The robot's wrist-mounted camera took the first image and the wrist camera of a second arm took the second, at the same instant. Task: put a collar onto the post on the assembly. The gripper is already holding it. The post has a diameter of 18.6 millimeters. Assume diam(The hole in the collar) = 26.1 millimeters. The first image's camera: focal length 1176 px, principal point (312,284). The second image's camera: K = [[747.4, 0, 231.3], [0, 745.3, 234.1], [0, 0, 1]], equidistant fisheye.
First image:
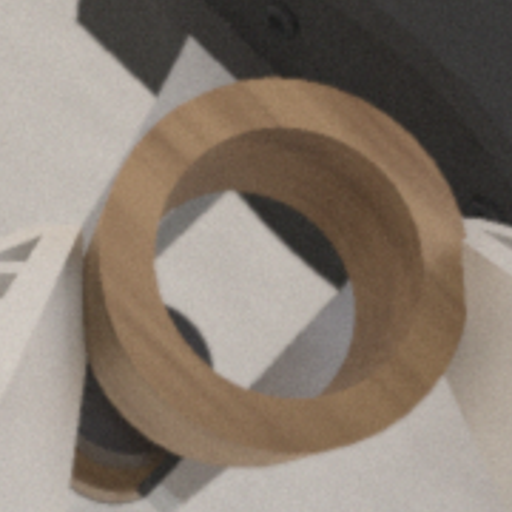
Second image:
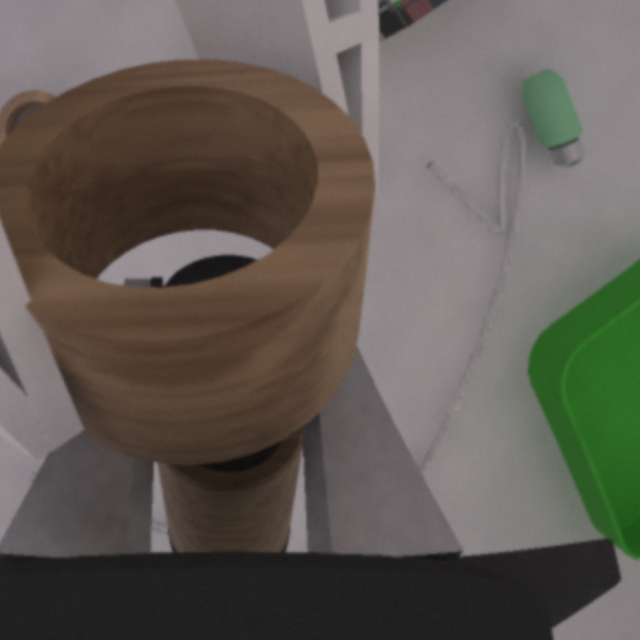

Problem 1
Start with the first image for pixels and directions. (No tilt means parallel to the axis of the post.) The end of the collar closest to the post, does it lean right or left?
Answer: It leans left.
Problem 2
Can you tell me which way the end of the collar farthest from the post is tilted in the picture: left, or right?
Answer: Right
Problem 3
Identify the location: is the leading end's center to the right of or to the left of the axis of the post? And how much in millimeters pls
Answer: 11 mm right
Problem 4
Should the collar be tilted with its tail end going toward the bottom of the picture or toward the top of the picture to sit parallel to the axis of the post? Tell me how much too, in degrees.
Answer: 0°
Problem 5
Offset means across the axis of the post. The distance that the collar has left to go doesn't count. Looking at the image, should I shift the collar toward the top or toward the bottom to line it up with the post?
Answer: Shift it toward the bottom of the image.
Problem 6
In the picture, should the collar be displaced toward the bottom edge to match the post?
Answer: Yes
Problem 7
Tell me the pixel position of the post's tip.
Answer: (135,375)
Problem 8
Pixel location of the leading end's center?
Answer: (242,304)
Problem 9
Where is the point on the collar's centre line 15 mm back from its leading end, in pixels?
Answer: (276,274)
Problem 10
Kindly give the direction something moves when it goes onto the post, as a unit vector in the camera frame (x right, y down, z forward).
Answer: [-0.19, 0.21, 0.96]
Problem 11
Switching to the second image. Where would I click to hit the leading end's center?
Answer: (194,317)
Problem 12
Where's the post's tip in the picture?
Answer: (228,303)
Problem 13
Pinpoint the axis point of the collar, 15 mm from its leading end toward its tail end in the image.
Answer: (178,223)
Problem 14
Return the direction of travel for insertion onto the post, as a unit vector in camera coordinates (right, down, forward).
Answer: [0.00, 0.73, 0.69]
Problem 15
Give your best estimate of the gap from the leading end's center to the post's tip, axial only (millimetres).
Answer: 12
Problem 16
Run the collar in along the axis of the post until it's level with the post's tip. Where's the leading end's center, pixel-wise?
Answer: (197,379)
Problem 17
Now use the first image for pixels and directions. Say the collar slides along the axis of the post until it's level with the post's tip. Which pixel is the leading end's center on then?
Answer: (229,323)
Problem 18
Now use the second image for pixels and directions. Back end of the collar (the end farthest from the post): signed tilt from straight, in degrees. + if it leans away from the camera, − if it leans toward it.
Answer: -4°
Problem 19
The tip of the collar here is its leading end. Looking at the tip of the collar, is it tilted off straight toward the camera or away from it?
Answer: Away
